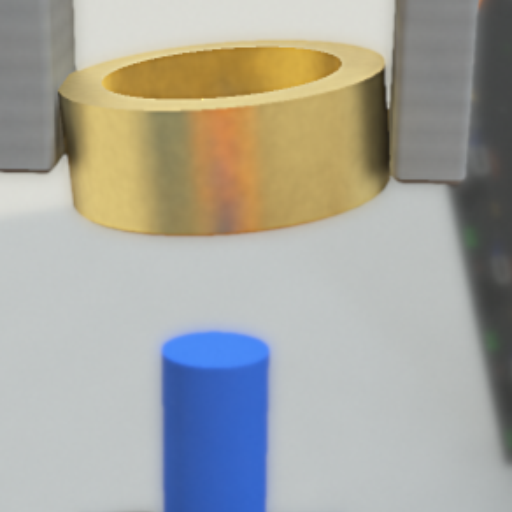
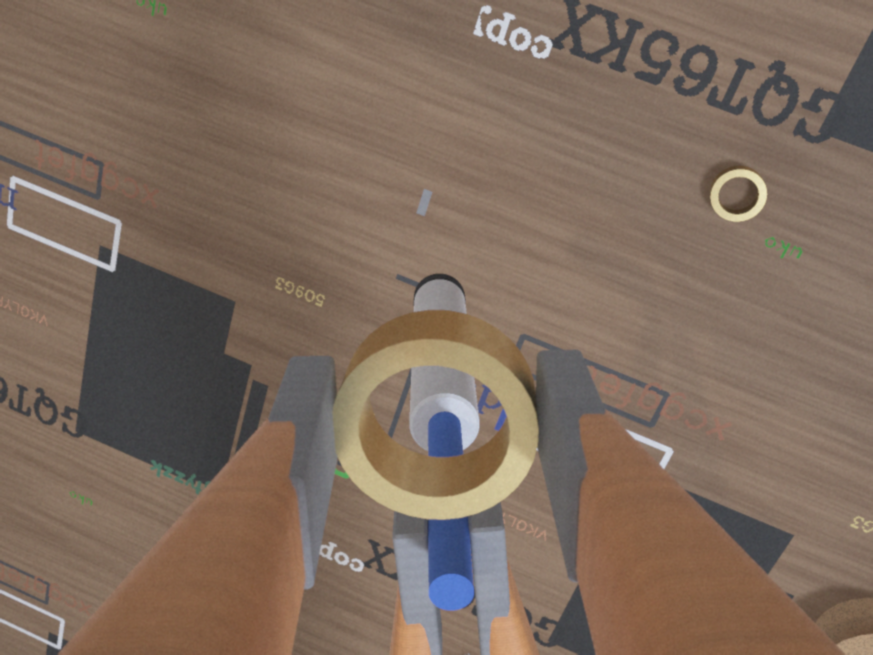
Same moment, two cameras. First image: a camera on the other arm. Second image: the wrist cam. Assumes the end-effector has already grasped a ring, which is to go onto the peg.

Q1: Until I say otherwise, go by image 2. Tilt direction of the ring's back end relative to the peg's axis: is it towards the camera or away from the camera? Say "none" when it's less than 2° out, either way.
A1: none
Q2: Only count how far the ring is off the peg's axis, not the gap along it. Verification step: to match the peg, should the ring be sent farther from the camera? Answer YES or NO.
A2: YES
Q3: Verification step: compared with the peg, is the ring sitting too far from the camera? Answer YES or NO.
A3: NO
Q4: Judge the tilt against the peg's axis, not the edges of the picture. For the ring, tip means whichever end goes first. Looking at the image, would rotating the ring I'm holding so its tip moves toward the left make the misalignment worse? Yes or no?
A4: No
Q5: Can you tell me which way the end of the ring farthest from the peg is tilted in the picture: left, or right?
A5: Left
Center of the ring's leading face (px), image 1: (231, 190)
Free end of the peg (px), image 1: (215, 348)
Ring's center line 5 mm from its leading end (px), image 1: (226, 125)
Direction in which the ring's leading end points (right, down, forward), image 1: [0.08, 0.90, 0.44]
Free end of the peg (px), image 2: (451, 592)
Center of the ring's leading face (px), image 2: (439, 397)
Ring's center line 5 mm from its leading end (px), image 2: (436, 416)
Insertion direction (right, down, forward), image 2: [-0.01, -0.38, 0.92]
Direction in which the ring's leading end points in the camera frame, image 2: [0.08, -0.40, 0.91]
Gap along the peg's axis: 1 mm
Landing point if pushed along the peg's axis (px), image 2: (439, 392)
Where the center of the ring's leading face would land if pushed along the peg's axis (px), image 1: (231, 206)
